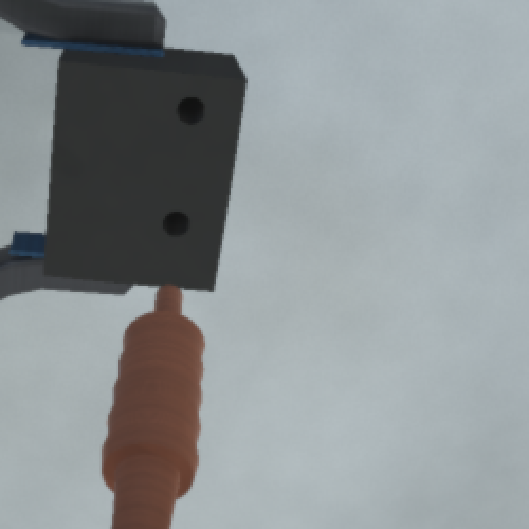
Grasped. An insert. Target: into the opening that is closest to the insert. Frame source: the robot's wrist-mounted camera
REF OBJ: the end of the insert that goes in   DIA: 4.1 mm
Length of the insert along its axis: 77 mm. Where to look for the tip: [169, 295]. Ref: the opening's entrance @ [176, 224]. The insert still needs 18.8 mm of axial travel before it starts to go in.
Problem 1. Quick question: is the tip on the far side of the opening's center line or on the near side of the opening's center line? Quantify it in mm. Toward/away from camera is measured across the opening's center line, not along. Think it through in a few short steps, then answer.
Tip at [169, 295], opening at [176, 224]
Gap along the axis ≈ 18.8 mm
Pushed straight in, it lands at [165, 241]
Its miss has a component of 16.3 px to the far side
Scale that way ≈ 5.24 px/mm
Offset = 16.3 / 5.24 = 3.1 mm
=> far side, 3.1 mm
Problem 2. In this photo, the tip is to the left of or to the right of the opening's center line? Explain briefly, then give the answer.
Tip at [169, 295], opening at [176, 224]
Gap along the axis ≈ 18.8 mm
Pushed straight in, it lands at [165, 241]
Its miss has a component of 11.6 px left
Scale that way ≈ 5.82 px/mm
Offset = 11.6 / 5.82 = 2.0 mm
=> left
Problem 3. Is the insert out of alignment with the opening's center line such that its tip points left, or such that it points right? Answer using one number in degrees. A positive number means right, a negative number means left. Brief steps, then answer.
Tip at [169, 295]
30 mm back along its center line: [153, 432]
If it were straight, that would be at [176, 418]
The difference has a component of 24.8 px left
At about 8.35 px/mm, that's 24.8 / 8.35 = 3.0 mm
Its back end leans asin(3.0 / 30) = 6° that way, so its tip points right
=> 6
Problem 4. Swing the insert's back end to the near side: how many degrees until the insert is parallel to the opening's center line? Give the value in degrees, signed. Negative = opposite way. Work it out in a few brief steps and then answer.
If it were straight, the insert would be seen about 30° from end-on
It's seen about 34° from end-on
Its back end leans 34 - 30 = 4° to the far side, so its tip points to the near side
=> 4
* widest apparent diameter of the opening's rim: 27 px
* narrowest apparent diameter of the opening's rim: 25 px
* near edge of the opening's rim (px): [175, 211]
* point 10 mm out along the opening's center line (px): [178, 250]
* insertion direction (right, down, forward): [0.03, -0.33, 0.94]
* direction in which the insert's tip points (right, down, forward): [0.12, -0.40, 0.91]
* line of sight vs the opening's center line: 25°
